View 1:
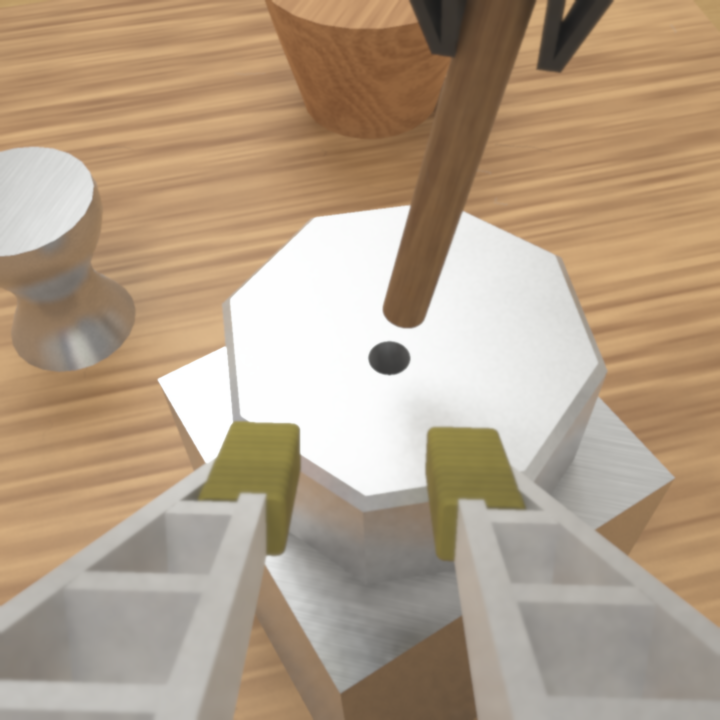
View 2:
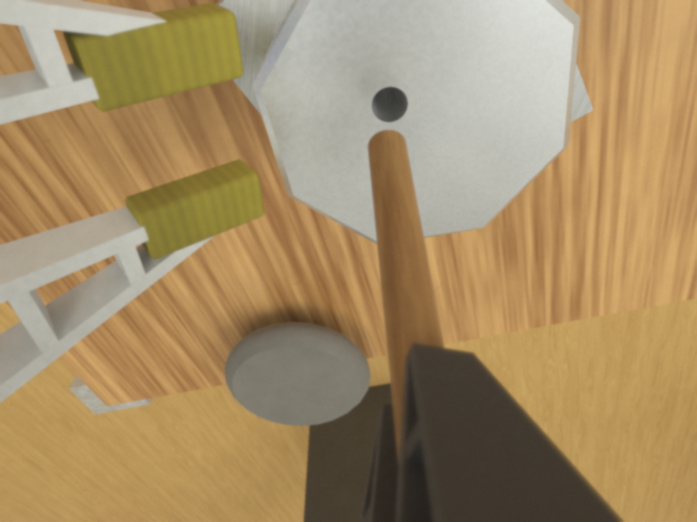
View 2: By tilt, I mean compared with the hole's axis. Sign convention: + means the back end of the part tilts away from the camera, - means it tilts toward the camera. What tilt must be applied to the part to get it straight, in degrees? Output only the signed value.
-10
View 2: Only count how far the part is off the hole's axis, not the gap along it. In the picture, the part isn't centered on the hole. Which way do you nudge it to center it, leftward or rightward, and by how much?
Rightward, 2 mm
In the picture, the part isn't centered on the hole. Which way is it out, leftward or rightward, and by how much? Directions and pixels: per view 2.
Leftward, 2 mm
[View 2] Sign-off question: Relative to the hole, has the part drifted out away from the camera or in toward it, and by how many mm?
Out away from the camera, 2 mm
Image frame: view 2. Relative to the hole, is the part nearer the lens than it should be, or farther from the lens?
Farther
